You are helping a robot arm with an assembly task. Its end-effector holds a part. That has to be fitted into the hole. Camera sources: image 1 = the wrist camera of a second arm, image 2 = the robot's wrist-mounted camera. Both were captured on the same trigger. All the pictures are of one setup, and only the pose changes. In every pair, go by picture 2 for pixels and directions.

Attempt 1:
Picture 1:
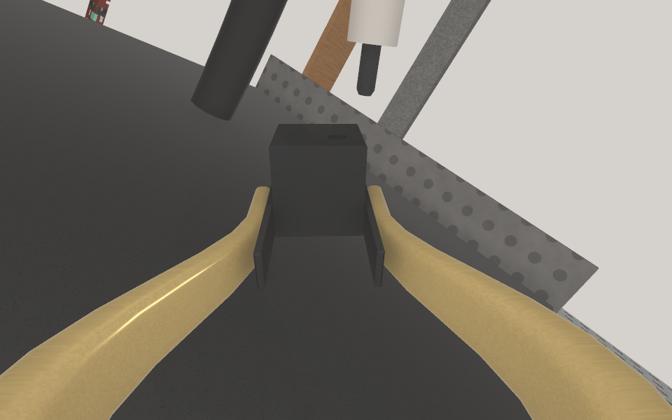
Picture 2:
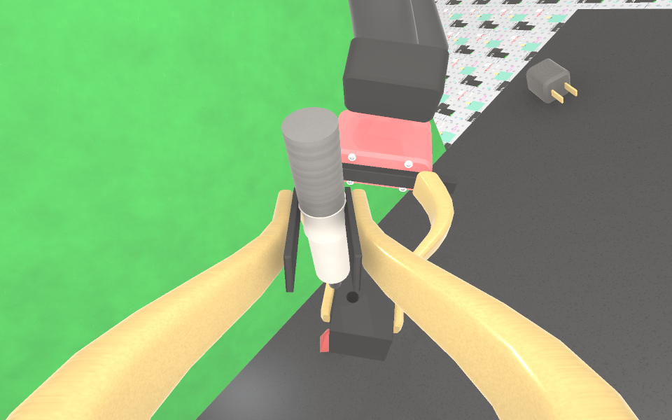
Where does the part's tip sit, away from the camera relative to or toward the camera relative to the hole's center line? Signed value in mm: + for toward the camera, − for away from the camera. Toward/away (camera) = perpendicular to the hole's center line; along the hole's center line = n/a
1
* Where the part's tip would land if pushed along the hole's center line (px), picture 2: (334, 297)
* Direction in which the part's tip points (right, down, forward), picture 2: [0.08, 0.65, 0.76]
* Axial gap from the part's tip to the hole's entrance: 11 mm

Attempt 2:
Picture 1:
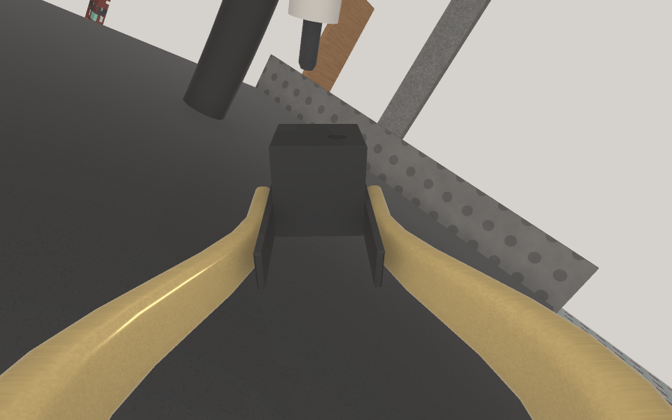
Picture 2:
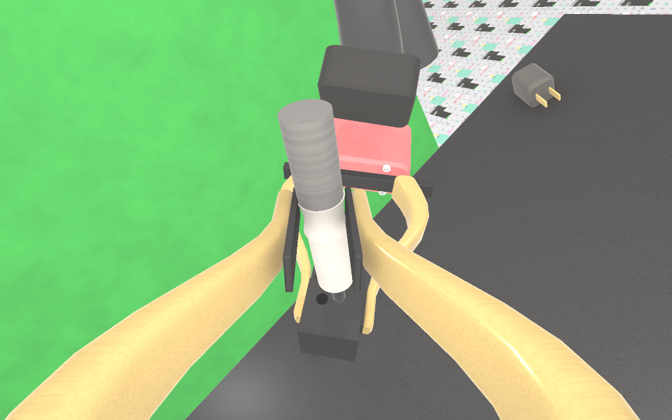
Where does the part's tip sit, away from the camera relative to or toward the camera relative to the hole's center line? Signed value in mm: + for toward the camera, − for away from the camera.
8
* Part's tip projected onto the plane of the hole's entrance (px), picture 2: (338, 316)
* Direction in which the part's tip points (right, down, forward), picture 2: [0.12, 0.75, 0.65]
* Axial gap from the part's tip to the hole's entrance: 16 mm

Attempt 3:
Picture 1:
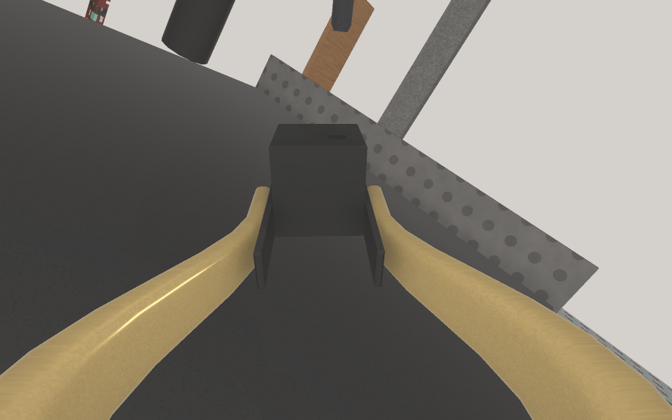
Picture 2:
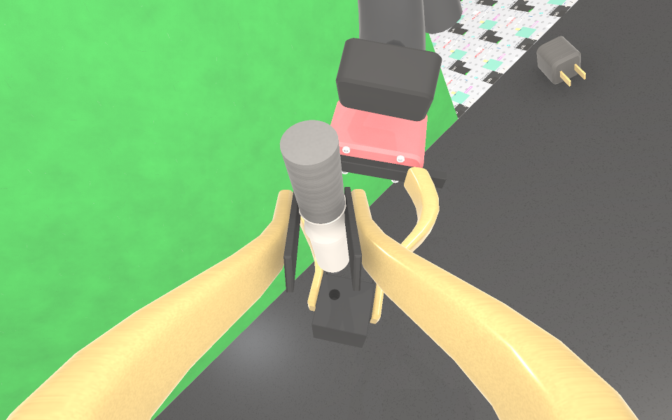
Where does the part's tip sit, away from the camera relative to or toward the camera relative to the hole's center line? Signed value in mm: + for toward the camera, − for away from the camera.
-2
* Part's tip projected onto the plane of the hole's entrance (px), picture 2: (334, 290)
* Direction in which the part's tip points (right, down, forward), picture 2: [0.08, 0.52, 0.85]
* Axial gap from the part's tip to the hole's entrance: 25 mm
